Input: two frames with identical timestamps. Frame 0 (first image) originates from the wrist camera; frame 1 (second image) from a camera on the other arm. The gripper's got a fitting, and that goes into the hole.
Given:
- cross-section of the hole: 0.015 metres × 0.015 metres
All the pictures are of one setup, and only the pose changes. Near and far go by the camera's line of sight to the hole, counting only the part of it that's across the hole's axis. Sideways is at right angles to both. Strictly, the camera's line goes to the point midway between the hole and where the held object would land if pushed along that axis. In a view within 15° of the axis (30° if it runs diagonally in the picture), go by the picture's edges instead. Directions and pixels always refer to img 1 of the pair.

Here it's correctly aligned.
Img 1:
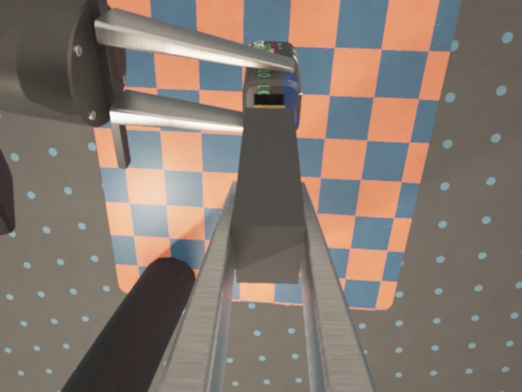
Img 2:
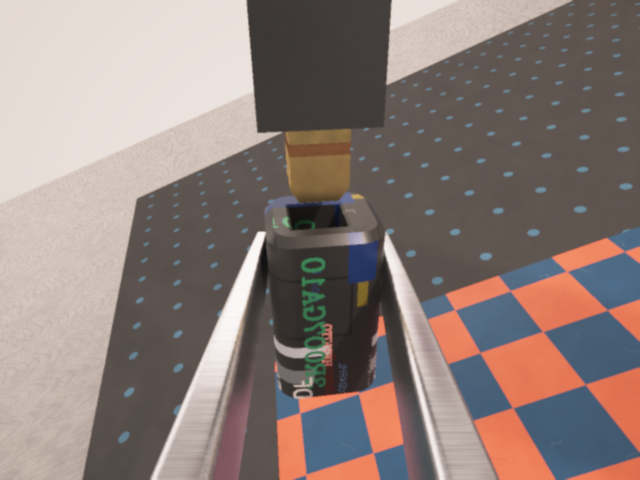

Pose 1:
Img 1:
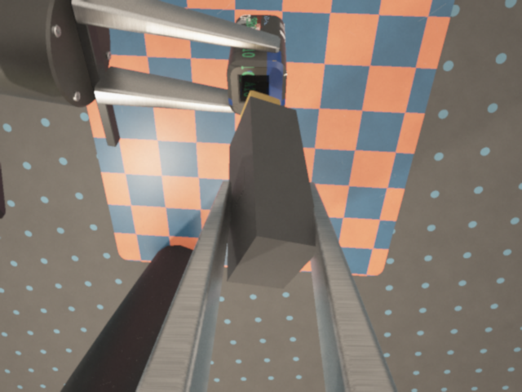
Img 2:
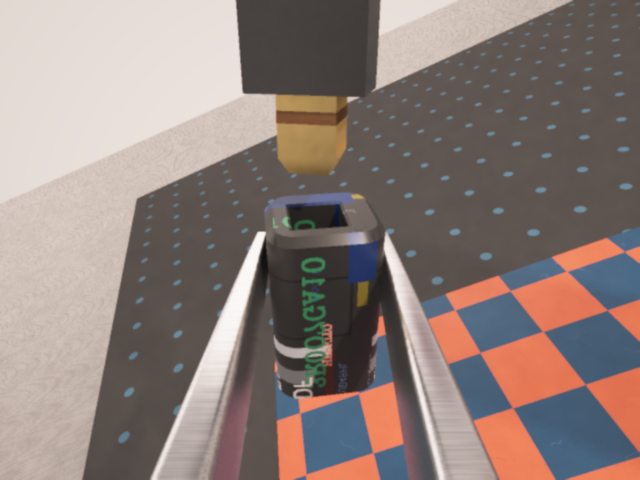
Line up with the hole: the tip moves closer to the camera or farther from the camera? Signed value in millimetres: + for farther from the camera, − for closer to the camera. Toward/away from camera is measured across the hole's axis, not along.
1

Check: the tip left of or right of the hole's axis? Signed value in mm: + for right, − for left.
3

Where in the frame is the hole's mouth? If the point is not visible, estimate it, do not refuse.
(254,89)

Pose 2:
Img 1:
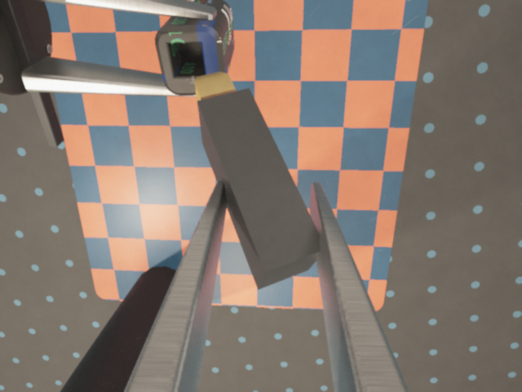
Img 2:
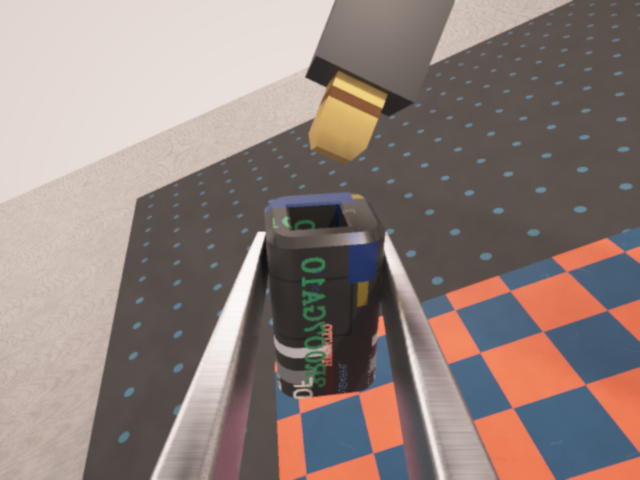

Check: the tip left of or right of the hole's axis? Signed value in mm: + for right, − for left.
12

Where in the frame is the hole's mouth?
(187,60)

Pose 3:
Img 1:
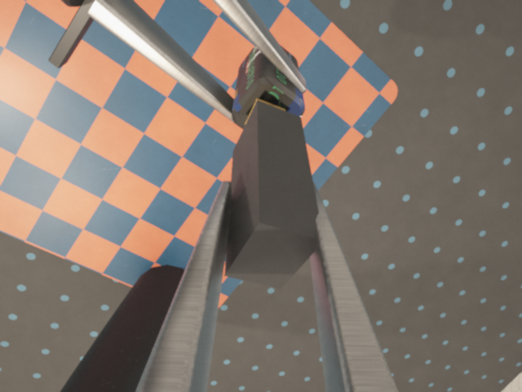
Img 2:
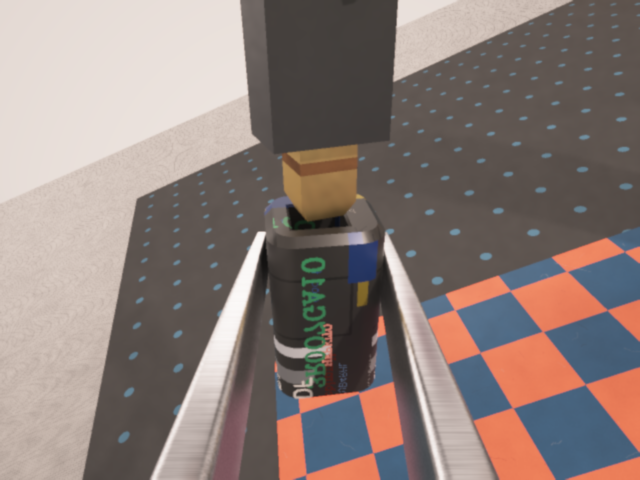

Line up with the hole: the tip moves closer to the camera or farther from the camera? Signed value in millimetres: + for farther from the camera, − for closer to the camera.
1

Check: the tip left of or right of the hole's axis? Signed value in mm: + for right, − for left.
-2

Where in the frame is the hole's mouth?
(268,111)

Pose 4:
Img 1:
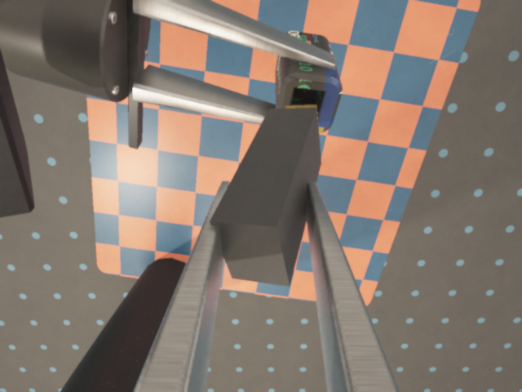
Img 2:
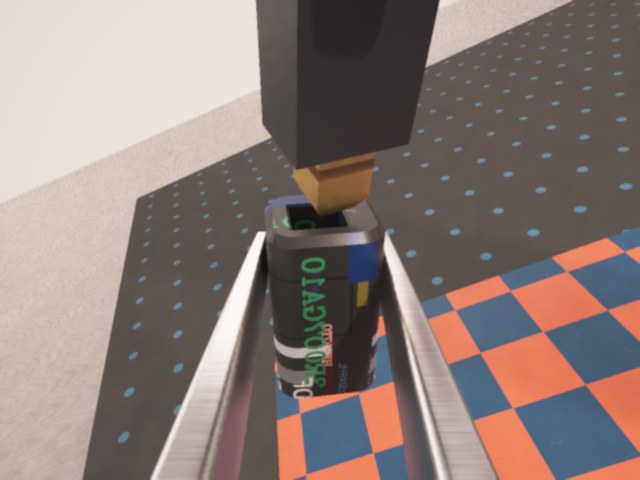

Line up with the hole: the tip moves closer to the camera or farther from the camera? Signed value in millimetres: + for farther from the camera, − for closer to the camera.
-3

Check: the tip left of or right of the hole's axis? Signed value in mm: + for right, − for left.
-2

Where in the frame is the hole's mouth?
(306,104)
